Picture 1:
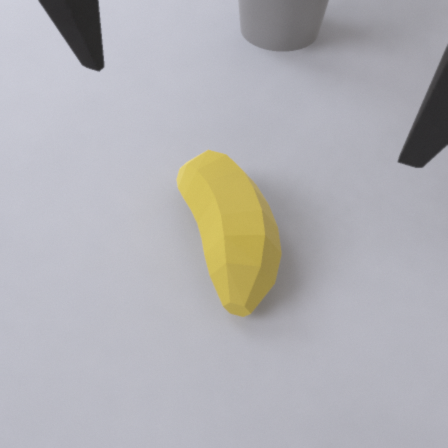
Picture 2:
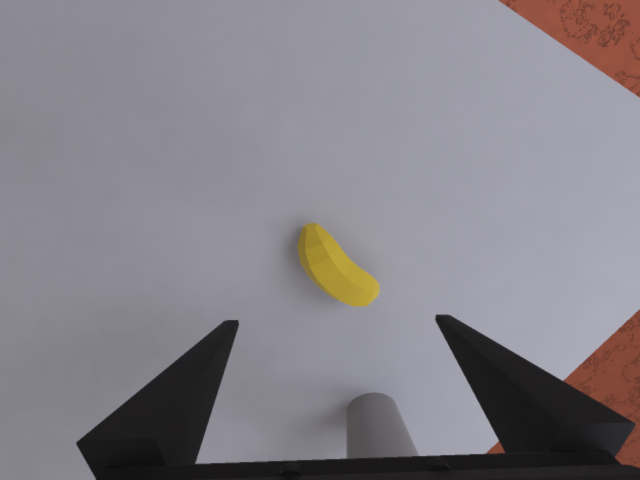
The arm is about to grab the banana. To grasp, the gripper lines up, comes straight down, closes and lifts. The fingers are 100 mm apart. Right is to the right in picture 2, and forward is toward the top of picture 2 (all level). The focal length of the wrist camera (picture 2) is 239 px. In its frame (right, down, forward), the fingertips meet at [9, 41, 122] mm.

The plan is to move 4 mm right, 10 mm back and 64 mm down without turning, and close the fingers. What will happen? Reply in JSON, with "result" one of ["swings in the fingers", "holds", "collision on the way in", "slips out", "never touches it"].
{"result": "slips out"}

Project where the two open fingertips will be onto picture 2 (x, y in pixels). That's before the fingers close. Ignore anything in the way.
[270, 277] and [399, 274]

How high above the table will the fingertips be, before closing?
20 mm

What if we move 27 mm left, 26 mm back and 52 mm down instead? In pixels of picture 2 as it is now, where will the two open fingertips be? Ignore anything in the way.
[227, 304] and [361, 301]

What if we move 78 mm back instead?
[253, 426] and [414, 421]

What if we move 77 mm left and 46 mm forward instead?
[46, 238] and [278, 233]

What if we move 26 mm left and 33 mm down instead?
[212, 288] and [370, 284]
